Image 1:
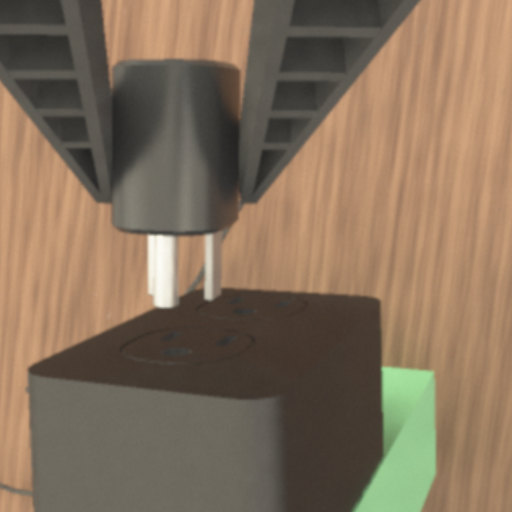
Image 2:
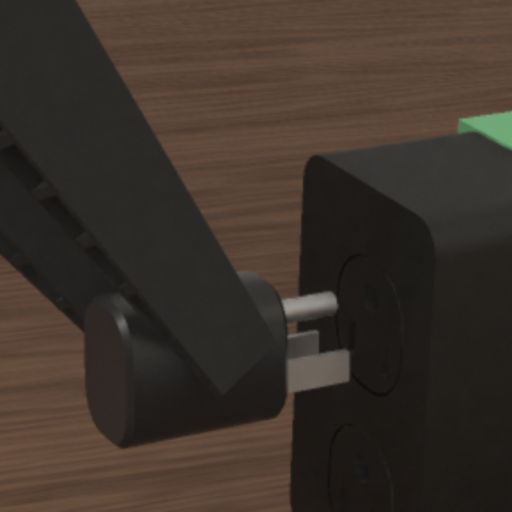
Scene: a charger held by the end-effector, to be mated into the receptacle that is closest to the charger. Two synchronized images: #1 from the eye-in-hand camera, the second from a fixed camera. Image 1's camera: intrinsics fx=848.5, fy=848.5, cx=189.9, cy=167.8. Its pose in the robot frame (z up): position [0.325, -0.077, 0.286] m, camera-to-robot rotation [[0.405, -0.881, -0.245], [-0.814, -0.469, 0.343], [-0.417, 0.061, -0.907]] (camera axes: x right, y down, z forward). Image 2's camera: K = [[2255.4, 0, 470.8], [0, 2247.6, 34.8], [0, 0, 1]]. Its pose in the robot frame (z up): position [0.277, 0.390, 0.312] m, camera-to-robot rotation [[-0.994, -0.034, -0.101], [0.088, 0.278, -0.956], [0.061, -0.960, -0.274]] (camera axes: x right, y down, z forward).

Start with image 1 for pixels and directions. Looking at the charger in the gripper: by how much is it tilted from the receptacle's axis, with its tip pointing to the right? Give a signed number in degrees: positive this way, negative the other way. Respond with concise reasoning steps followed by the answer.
Tip at x=176, y=300
30 mm back along its center line: x=177, y=155
If it were straight, that would be at x=171, y=155
The difference has a component of 5.4 px to the right
At about 4.88 px/mm, that's 5.4 / 4.88 = 1.1 mm
Its tail end leans asin(1.1 / 30) = 2° that way, so its tip points to the left
Final answer: -2
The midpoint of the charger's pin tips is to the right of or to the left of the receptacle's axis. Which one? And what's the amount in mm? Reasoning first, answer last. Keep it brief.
Tip at x=176, y=300, receptacle at x=188, y=344
Gap along the axis ≈ 9.3 mm
Pushed straight in, it lands at x=177, y=345
Its miss has a component of 10.5 px to the left
Scale that way ≈ 4.81 px/mm
Offset = 10.5 / 4.81 = 2.2 mm
Final answer: 2.2 mm left
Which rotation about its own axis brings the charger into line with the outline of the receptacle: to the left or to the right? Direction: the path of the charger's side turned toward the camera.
Left
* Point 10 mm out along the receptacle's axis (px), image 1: x=186, y=296
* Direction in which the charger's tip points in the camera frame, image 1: [-0.01, 1.00, 0.07]
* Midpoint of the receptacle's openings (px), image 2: x=368, y=325
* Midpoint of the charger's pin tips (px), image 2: x=333, y=330
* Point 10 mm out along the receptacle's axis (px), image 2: x=326, y=334
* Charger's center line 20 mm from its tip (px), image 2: x=243, y=347
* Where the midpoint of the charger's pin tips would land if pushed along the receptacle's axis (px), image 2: x=373, y=322
